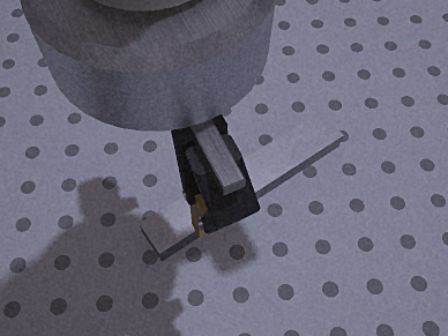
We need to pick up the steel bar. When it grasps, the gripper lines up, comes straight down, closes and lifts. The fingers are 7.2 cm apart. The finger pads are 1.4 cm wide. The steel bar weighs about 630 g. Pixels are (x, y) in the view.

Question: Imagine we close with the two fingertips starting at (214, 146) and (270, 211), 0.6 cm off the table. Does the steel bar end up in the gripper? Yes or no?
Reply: Yes
